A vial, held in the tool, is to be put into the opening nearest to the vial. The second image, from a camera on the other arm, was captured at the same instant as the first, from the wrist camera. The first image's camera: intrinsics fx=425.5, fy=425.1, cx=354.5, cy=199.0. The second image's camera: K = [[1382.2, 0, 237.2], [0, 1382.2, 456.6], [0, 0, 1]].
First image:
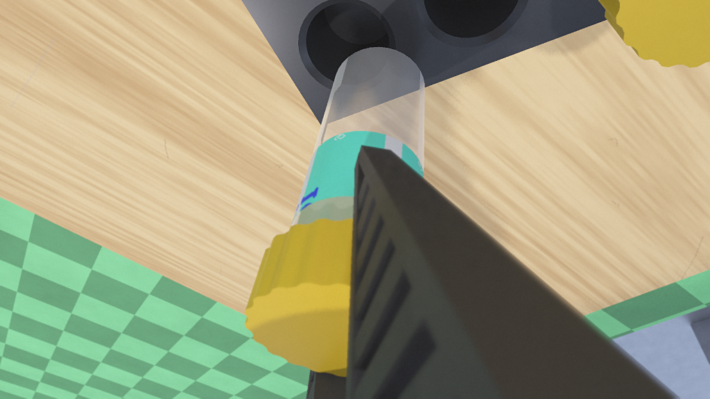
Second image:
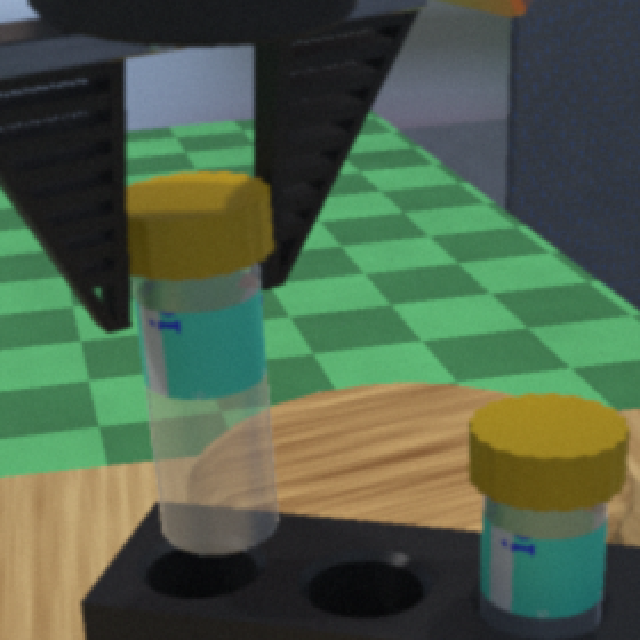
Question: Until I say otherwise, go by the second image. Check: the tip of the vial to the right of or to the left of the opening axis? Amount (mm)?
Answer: 5.0 mm right

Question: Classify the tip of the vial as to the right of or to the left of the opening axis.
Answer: Right

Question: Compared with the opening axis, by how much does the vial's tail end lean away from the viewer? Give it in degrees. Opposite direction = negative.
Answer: -1.8

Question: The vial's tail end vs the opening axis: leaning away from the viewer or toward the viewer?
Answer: Toward

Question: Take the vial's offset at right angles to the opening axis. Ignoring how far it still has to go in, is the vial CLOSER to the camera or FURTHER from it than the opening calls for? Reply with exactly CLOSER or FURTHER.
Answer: CLOSER

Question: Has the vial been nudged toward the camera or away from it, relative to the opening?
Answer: Toward it

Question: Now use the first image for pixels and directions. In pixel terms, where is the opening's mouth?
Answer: (346, 49)

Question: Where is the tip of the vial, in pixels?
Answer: (379, 88)

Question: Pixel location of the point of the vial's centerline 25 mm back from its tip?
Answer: (370, 144)

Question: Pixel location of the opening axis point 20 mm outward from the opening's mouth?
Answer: (336, 81)

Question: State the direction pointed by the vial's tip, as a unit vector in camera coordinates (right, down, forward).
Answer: [0.12, -0.72, 0.69]

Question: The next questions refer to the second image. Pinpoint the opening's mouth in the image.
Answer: (201, 564)

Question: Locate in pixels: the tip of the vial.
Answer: (220, 527)

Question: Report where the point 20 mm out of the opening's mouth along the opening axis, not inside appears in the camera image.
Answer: (195, 487)

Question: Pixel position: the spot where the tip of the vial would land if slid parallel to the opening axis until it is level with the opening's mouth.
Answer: (225, 587)

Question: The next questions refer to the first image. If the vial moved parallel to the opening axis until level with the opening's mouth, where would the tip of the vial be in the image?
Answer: (383, 63)
